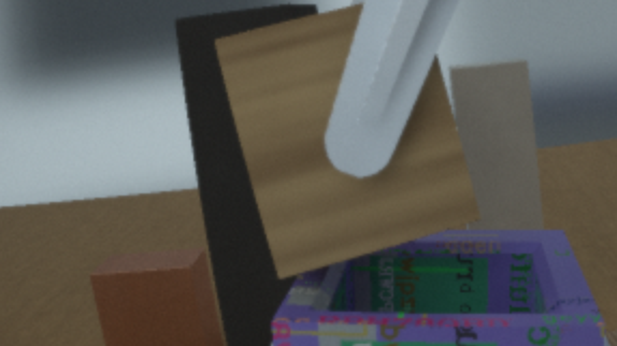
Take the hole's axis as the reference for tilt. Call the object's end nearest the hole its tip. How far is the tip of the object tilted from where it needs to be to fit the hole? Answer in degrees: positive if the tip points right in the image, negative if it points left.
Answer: +14.9°

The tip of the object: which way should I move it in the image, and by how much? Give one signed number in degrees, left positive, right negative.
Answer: 14.9°

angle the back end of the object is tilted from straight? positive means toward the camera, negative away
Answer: -6.6°

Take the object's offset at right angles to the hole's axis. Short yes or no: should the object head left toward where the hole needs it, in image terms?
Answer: No

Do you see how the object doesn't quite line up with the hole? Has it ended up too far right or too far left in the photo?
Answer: It's ended up too far left.

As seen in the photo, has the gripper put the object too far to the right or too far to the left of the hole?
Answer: It has put it too far to the left.
